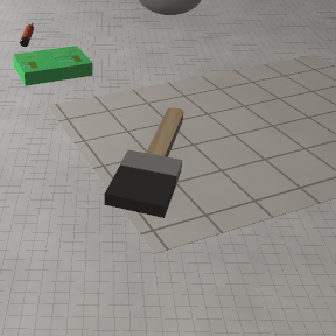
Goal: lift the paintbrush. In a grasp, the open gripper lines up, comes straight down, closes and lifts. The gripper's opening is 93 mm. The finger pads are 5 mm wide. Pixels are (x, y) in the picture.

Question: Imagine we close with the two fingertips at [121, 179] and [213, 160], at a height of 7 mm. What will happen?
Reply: A finger hits the paintbrush on the way in.
